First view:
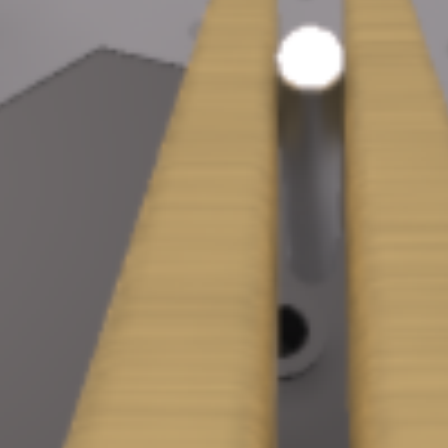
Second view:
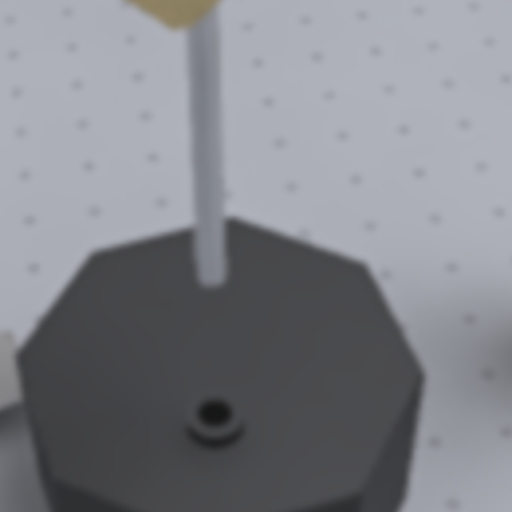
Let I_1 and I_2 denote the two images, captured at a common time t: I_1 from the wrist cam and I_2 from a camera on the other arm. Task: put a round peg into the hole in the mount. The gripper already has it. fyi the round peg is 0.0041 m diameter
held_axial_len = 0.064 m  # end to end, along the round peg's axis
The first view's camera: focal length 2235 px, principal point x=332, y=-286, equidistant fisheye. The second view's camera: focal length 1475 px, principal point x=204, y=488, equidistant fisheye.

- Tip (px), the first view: x=312, y=261
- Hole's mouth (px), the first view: x=281, y=330
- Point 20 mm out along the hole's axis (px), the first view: x=299, y=290
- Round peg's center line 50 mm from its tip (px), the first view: x=311, y=116
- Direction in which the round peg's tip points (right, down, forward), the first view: [-0.01, 0.42, 0.91]
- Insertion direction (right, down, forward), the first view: [-0.10, 0.44, 0.89]
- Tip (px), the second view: x=211, y=277
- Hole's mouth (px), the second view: x=215, y=413
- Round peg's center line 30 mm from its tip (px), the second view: x=205, y=101
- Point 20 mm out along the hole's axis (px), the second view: x=212, y=330
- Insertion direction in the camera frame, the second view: [0.03, 0.56, 0.83]
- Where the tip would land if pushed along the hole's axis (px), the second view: x=215, y=413
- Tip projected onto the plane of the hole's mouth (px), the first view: x=281, y=329
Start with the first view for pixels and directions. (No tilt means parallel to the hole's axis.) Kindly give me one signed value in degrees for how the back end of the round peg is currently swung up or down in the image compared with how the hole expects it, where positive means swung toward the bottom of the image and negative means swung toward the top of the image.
+2°
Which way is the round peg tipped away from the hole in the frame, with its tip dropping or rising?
rising
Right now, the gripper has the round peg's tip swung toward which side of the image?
Right
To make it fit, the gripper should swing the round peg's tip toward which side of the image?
Left
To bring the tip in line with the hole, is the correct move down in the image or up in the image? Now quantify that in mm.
0 mm
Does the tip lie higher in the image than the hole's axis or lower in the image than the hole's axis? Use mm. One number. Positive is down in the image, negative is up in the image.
0
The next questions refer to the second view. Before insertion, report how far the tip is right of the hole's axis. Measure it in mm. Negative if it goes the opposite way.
0
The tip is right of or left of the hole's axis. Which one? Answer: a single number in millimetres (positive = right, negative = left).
0
